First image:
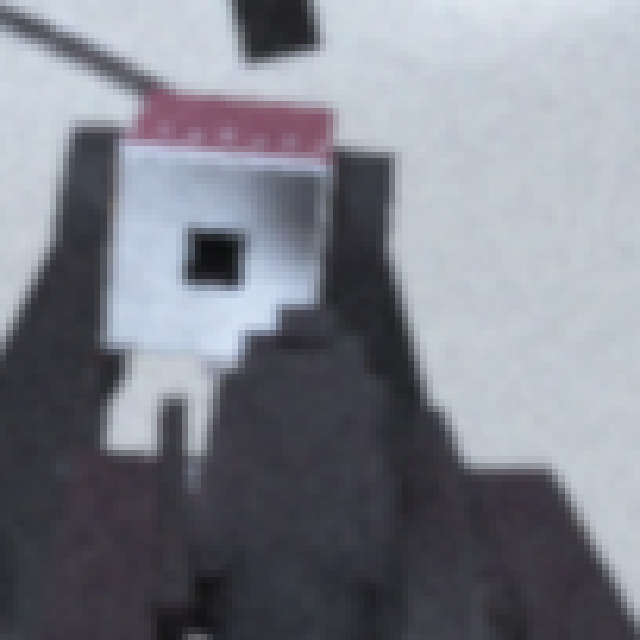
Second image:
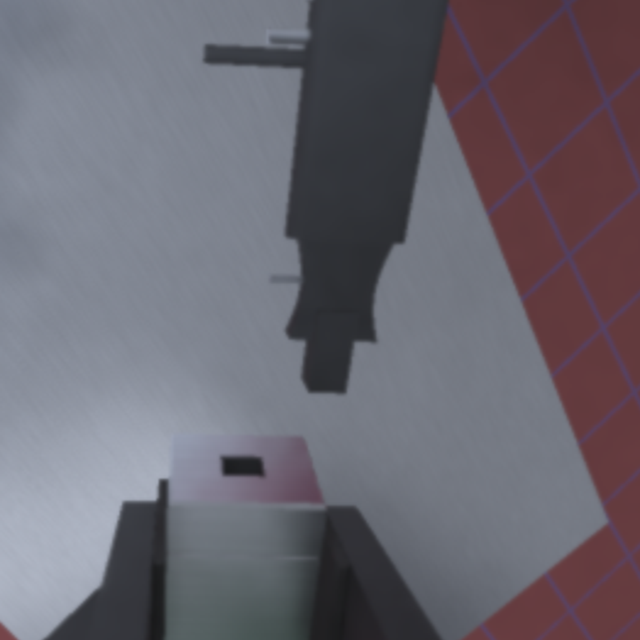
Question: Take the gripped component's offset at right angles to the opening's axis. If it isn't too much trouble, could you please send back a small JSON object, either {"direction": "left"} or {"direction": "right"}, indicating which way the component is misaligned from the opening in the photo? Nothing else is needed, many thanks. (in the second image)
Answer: {"direction": "right"}
